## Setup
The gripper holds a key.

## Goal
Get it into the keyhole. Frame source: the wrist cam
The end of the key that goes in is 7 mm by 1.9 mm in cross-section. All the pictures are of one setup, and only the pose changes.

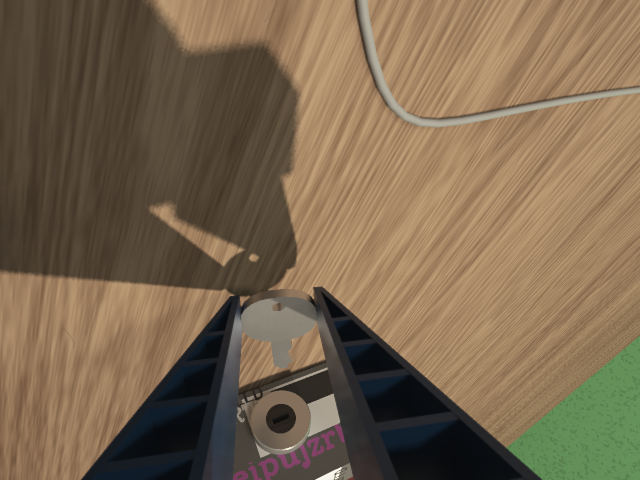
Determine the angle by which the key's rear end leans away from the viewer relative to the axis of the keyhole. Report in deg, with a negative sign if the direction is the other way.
-3
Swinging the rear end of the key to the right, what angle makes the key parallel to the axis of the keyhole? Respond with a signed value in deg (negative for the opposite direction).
4
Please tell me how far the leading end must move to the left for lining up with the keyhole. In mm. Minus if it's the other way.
0.0
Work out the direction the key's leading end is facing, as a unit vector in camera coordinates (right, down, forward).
[-0.02, 0.71, 0.70]

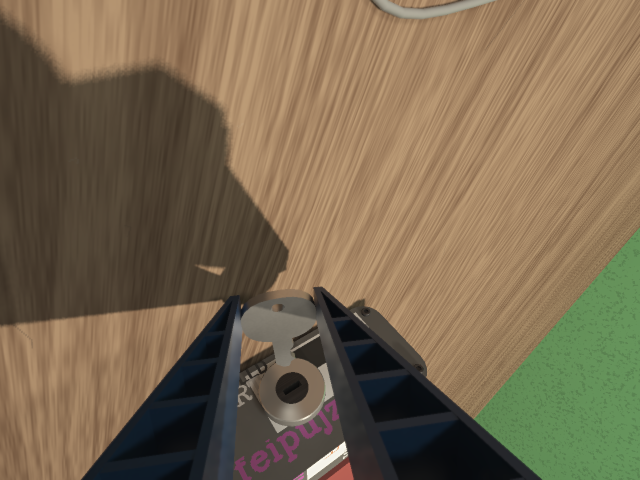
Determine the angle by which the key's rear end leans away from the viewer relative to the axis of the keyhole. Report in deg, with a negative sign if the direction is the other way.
-2
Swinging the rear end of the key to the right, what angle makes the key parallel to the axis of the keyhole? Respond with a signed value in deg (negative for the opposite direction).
2
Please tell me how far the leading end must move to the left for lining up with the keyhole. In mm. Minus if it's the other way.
-1.4
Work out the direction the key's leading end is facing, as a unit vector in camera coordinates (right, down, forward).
[0.01, 0.70, 0.72]

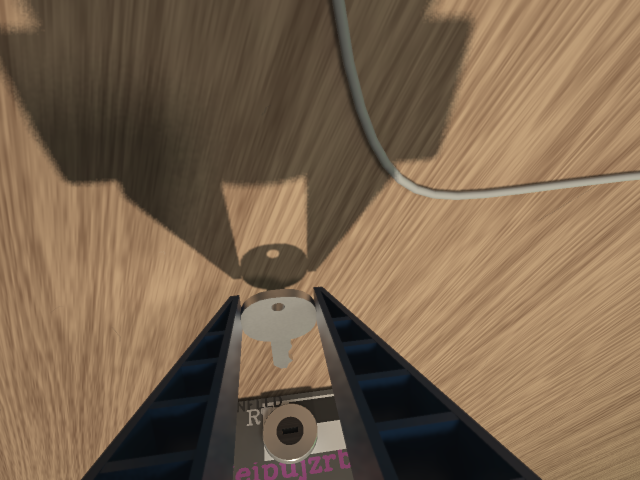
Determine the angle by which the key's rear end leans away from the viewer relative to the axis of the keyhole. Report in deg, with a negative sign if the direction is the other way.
0
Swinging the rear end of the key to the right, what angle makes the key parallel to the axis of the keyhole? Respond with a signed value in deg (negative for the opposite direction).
0
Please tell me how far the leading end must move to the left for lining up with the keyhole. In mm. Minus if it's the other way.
0.0
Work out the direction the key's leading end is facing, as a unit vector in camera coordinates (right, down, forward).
[-0.02, 0.71, 0.70]

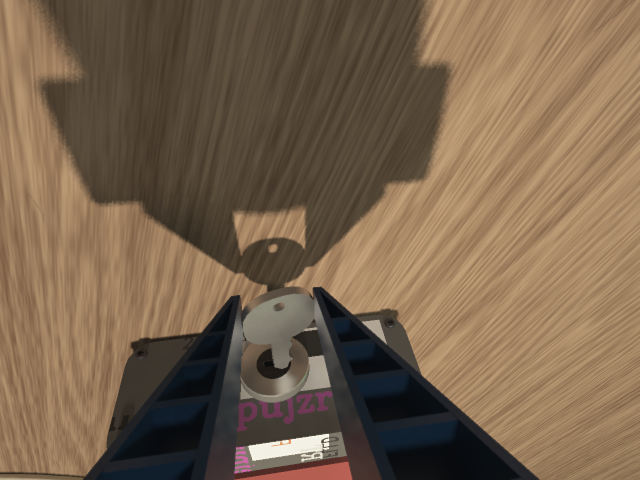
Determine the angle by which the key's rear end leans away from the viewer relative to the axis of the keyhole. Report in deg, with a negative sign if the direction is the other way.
-3
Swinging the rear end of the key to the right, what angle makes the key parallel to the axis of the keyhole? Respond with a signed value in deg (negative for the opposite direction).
-1
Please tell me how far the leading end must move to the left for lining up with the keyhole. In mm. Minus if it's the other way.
3.4
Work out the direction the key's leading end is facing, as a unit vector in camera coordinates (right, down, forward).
[-0.02, 0.71, 0.70]

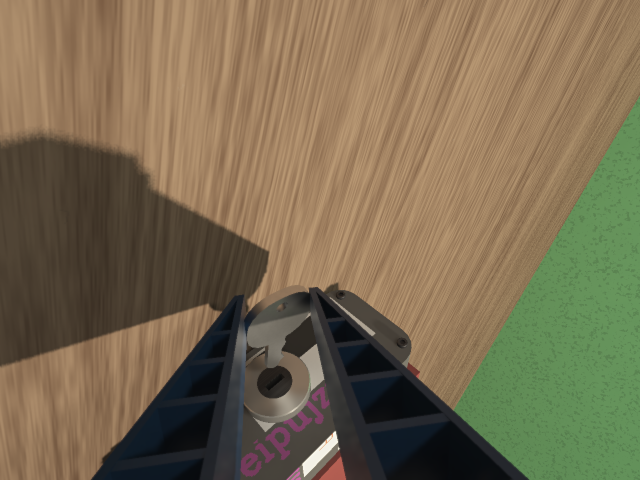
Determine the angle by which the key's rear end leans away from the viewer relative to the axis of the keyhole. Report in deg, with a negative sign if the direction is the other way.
-5
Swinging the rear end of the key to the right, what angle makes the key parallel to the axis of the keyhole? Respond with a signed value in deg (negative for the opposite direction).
-7
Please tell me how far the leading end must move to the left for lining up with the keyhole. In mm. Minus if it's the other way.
0.8
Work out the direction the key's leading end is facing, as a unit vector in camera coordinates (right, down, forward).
[-0.13, 0.70, 0.70]

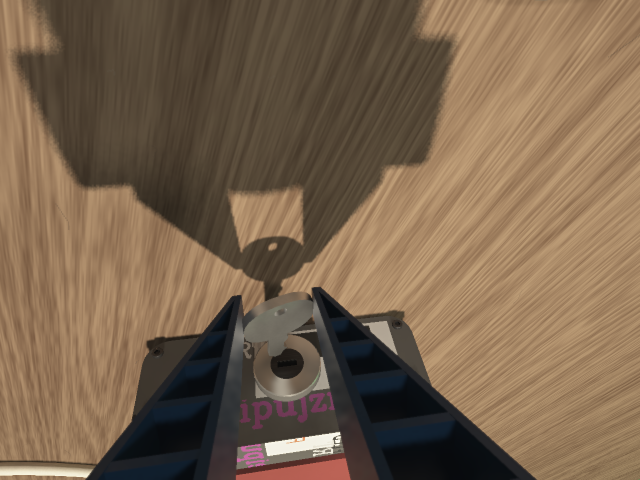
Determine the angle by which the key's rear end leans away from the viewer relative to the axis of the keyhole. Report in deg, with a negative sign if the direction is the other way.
-11
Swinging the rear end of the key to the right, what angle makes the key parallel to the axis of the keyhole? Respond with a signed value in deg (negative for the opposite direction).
-3
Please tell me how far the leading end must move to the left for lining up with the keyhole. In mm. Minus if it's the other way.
-3.3
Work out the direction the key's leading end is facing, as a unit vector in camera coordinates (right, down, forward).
[-0.10, 0.58, 0.81]

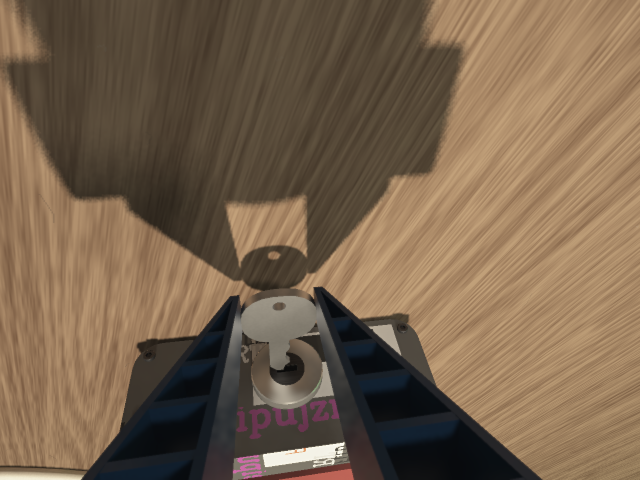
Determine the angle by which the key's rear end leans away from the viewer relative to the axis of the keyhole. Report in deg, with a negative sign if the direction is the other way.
1
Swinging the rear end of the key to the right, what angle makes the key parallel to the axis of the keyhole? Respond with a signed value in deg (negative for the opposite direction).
-1
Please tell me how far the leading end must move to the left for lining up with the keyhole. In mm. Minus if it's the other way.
-2.5
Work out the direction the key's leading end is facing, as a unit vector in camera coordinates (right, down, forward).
[-0.06, 0.73, 0.68]

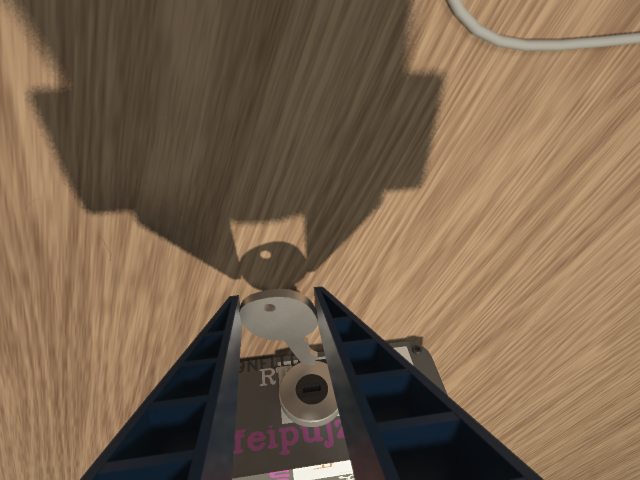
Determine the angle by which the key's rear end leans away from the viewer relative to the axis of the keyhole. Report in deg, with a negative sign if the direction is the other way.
-4
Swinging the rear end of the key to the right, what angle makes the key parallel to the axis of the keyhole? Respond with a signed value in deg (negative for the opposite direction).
20
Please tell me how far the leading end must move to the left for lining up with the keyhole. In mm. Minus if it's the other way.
0.5
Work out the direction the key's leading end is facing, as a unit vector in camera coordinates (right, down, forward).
[0.33, 0.67, 0.67]
